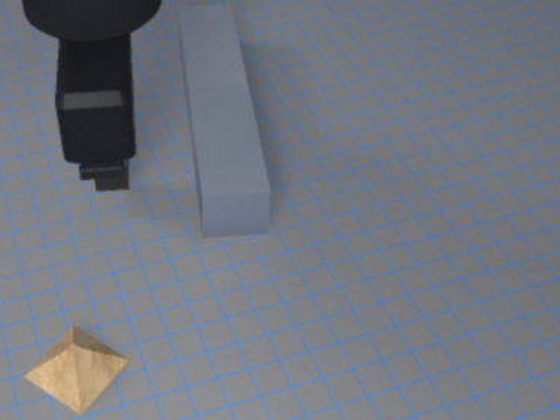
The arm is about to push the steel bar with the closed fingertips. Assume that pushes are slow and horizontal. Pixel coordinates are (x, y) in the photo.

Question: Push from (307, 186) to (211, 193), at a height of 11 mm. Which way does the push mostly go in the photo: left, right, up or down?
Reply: left

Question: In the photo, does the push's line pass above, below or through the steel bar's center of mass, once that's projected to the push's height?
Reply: Below it

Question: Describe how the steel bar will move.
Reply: It slides, and turns clockwise by about 20° (seen from above).
